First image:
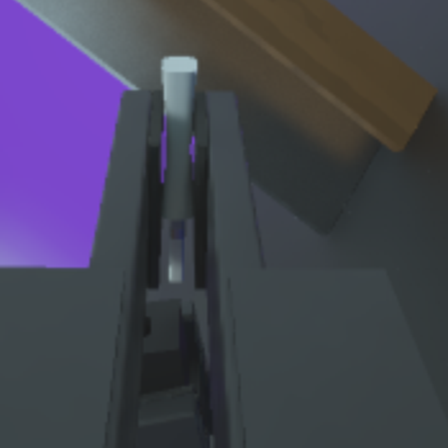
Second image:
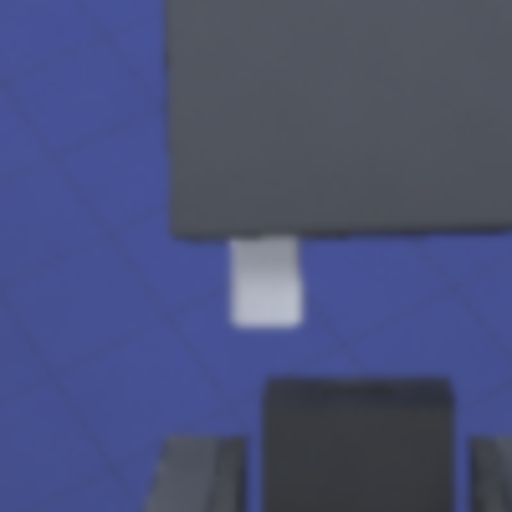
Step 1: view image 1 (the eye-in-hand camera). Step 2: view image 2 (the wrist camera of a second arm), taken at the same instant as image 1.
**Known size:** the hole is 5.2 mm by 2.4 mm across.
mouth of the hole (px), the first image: (142, 327)
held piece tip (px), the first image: (176, 274)
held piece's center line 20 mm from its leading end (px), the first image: (178, 146)
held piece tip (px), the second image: (268, 324)
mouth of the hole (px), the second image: (358, 390)
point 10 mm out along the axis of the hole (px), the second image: (358, 252)
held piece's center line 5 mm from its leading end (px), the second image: (266, 257)
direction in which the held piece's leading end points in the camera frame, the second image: [0.03, 1.00, -0.04]
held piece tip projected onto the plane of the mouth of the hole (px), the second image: (268, 376)
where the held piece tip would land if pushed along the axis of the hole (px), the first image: (180, 298)

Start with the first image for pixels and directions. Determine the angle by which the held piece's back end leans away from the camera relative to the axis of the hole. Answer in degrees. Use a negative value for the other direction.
1

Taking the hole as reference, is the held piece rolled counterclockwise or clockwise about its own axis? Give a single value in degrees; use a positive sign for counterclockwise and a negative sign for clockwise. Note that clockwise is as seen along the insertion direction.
0

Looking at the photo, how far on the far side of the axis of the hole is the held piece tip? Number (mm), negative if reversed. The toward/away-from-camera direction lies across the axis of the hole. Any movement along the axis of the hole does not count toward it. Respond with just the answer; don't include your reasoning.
6.1

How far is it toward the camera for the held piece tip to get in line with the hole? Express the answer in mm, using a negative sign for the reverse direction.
6.1

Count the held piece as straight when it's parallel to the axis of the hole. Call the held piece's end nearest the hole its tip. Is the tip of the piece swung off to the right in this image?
No.

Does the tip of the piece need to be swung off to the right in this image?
Yes.

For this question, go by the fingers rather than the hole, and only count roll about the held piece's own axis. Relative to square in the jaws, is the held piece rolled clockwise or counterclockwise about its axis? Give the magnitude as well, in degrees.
0°
